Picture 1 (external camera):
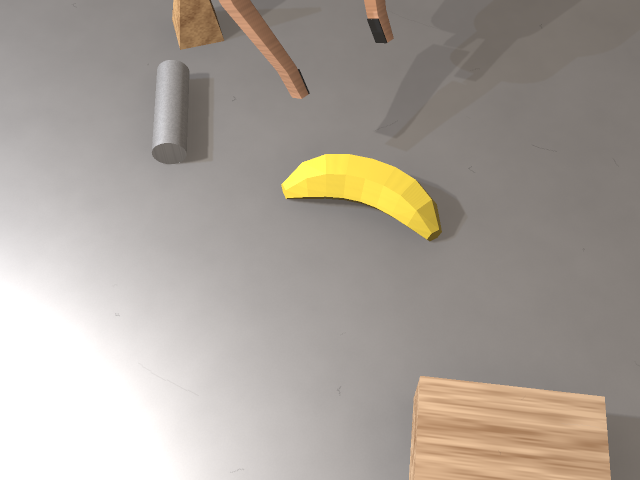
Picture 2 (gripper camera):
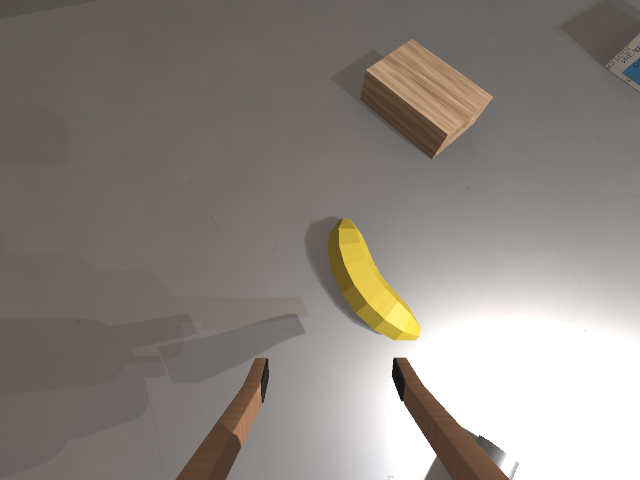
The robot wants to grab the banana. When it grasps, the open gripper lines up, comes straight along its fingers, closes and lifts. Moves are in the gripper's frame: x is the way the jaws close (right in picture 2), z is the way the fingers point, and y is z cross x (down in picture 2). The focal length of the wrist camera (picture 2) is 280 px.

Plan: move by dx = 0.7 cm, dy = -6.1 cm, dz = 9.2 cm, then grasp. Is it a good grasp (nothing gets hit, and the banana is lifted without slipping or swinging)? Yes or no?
No

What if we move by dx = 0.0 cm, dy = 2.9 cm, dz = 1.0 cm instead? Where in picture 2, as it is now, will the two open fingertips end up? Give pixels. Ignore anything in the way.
[273, 397] and [383, 396]

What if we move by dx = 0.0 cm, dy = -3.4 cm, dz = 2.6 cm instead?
[273, 285] and [384, 285]

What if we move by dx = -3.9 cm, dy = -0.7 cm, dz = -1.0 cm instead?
[181, 369] and [318, 369]
